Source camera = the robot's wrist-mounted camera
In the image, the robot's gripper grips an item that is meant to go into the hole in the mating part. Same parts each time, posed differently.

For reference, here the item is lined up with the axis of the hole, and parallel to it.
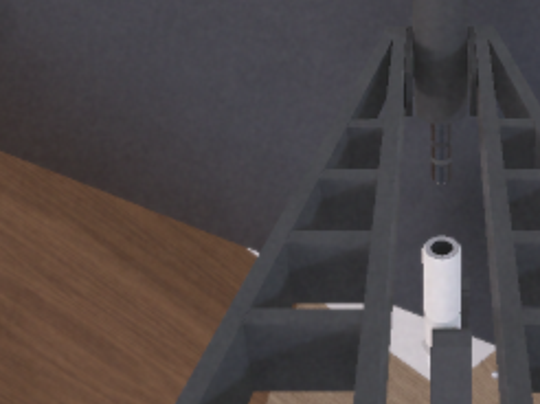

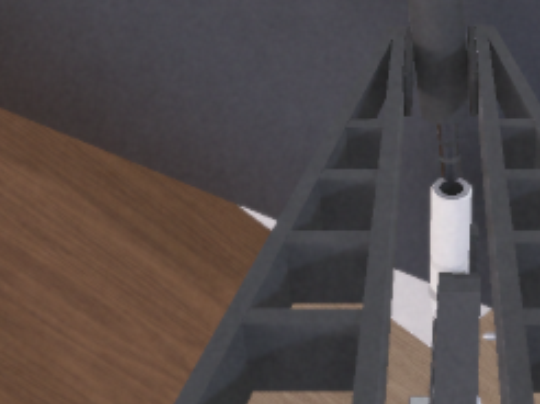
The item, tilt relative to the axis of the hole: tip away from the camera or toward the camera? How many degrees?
0 degrees
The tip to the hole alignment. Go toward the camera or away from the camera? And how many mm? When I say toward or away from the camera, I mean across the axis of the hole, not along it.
toward, 3 mm

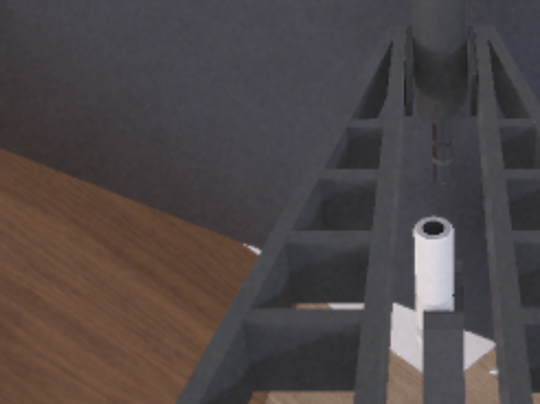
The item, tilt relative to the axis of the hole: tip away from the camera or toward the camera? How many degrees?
toward, 1 degree
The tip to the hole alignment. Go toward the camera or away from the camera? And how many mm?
0 mm

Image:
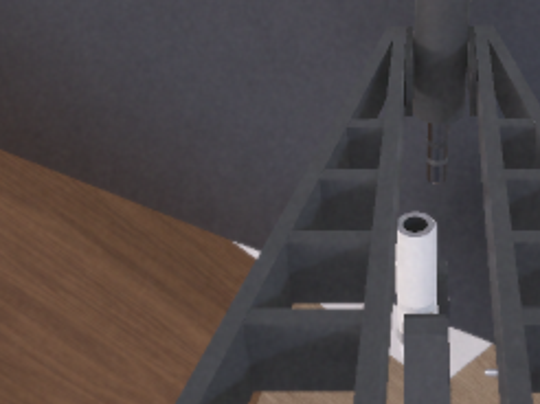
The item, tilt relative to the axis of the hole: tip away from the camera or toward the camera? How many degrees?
toward, 1 degree
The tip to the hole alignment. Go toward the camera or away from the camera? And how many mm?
toward, 10 mm

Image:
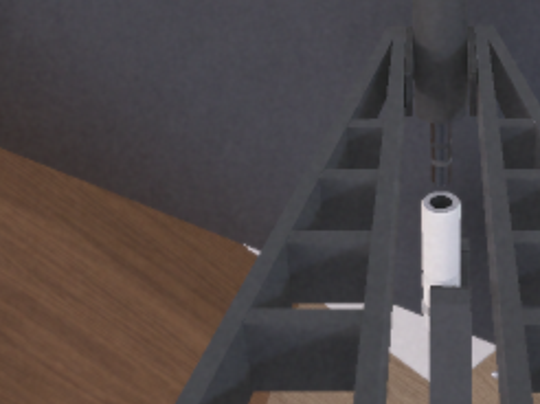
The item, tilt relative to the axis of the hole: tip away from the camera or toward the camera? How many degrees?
toward, 1 degree
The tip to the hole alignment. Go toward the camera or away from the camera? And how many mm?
away, 2 mm

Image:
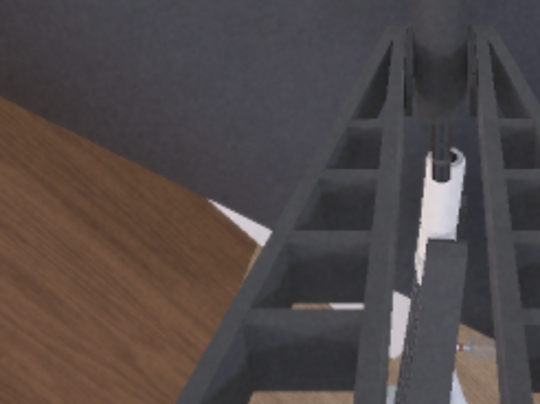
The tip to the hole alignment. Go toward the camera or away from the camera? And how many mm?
away, 8 mm

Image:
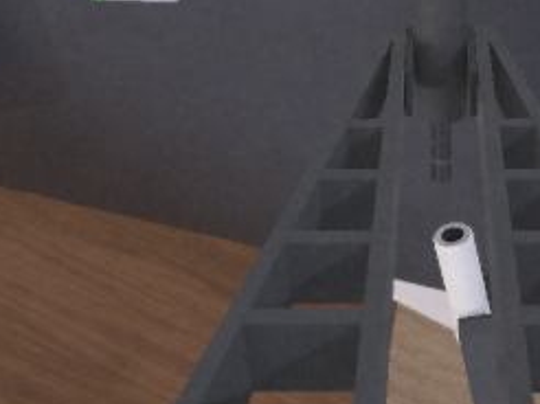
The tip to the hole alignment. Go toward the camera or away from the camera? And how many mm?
toward, 3 mm

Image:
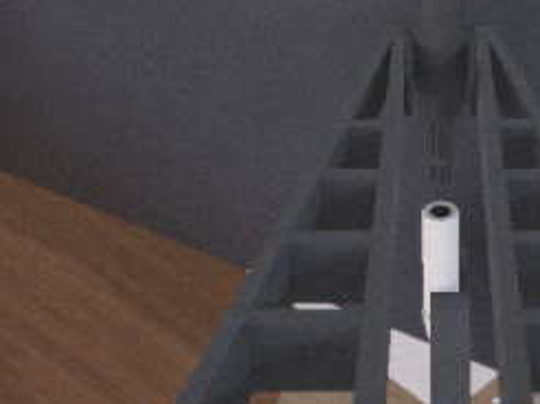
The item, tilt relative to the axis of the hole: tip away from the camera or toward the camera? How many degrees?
away, 3 degrees
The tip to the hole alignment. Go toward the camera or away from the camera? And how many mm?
away, 7 mm
